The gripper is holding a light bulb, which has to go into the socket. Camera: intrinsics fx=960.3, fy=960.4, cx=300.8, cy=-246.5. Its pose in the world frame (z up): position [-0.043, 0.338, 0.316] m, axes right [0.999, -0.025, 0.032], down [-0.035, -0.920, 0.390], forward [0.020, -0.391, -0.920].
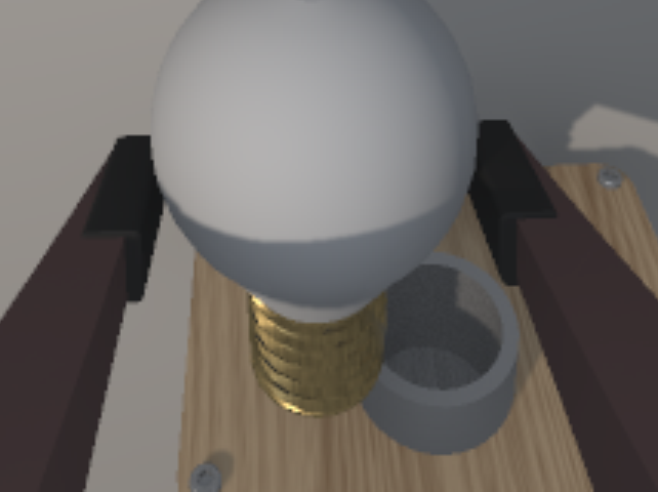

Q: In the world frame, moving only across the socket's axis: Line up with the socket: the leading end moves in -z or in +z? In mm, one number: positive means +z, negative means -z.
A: -7.1
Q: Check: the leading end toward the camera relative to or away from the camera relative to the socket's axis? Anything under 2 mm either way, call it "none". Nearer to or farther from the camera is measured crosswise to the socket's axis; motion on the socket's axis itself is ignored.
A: toward
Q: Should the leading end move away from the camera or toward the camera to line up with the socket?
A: away
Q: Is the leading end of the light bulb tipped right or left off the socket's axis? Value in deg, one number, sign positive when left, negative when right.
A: 0
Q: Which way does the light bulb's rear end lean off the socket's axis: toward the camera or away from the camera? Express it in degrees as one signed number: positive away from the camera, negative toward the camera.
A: 0
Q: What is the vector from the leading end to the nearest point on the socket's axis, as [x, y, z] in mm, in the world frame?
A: [23.7, 0.0, -7.1]
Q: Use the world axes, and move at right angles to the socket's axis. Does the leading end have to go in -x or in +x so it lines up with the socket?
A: +x
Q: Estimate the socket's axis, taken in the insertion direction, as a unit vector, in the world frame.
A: [0.00, -1.00, 0.00]
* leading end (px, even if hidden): [317, 353]
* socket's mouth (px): [434, 322]
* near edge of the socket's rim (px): [437, 389]
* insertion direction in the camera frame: [0.02, 0.92, 0.39]
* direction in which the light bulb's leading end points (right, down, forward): [0.02, 0.92, 0.39]
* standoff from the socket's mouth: 2.8 mm
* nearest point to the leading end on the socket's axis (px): [434, 313]
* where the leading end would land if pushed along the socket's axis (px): [317, 363]
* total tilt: 0°
